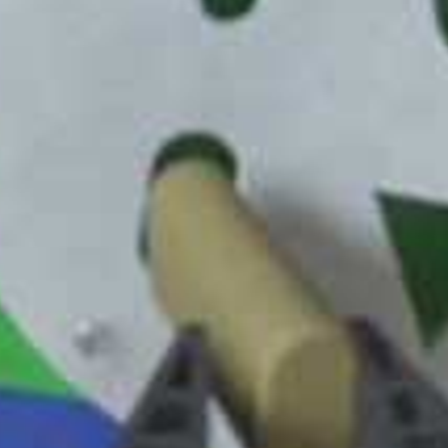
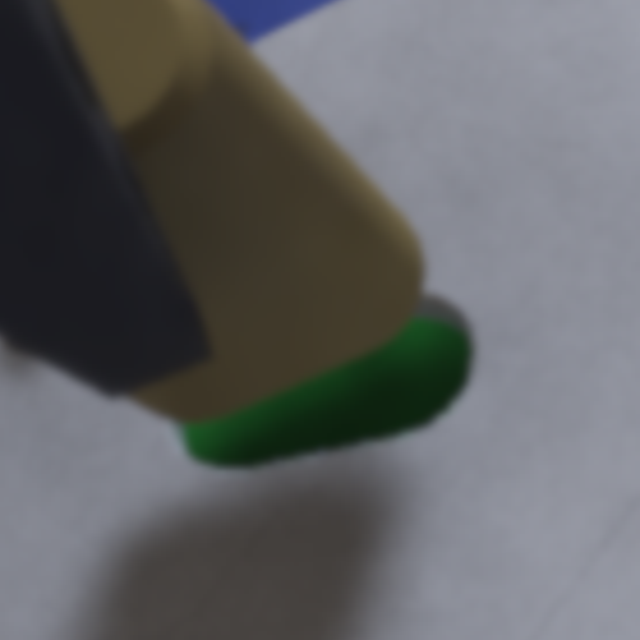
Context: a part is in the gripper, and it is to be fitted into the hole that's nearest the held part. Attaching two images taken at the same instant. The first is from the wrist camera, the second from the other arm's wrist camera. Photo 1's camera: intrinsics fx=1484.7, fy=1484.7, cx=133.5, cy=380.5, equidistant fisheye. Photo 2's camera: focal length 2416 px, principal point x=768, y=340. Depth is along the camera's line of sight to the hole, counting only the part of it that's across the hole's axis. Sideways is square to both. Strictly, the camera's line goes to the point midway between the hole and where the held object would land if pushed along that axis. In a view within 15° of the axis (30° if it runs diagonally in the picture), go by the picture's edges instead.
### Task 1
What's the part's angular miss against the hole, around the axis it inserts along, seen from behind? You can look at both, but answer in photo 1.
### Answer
12 degrees counterclockwise
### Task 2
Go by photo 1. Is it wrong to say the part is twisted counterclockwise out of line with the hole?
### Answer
No
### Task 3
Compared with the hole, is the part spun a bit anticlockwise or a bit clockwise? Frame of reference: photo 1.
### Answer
anticlockwise
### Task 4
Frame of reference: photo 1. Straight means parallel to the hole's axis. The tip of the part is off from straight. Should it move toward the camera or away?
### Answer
away
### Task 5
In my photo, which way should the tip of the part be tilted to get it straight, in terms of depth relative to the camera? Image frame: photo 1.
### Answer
Away from the camera
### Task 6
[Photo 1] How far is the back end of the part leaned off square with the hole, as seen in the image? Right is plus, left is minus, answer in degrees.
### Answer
18°
